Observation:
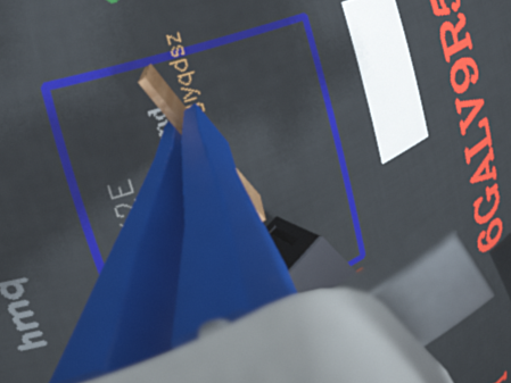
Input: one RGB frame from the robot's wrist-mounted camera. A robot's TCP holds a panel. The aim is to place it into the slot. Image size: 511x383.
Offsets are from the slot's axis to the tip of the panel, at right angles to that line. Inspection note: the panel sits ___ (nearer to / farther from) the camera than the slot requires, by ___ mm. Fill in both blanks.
Nearer to, 8 mm
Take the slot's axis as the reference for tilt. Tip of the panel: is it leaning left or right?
Left.
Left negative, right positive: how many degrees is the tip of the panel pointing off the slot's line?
-2°
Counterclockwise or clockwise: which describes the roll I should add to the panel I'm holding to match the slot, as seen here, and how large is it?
Counterclockwise, 26°.
